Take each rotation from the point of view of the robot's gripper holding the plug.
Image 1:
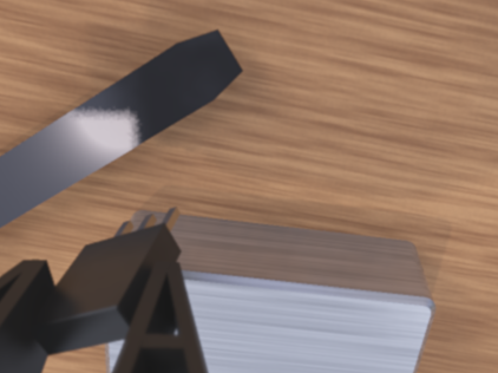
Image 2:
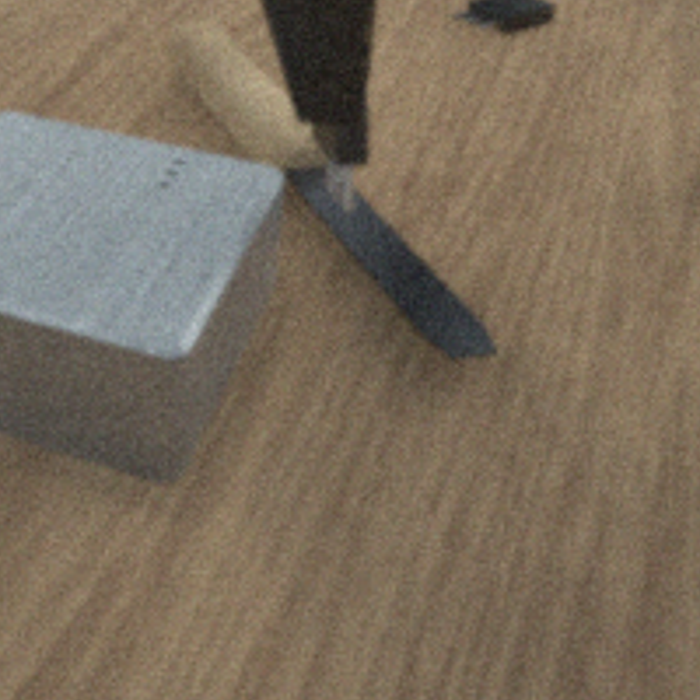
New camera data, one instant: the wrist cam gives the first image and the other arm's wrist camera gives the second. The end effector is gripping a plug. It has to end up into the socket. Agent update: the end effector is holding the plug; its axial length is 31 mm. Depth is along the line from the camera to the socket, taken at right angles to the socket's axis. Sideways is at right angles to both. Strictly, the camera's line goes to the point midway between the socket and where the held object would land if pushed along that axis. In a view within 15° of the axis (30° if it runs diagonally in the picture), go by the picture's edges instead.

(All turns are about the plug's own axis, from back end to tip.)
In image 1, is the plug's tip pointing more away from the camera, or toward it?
away
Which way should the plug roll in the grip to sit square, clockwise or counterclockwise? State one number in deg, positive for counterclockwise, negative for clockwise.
-22.2
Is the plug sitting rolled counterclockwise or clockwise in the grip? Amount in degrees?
counterclockwise, 22.2°
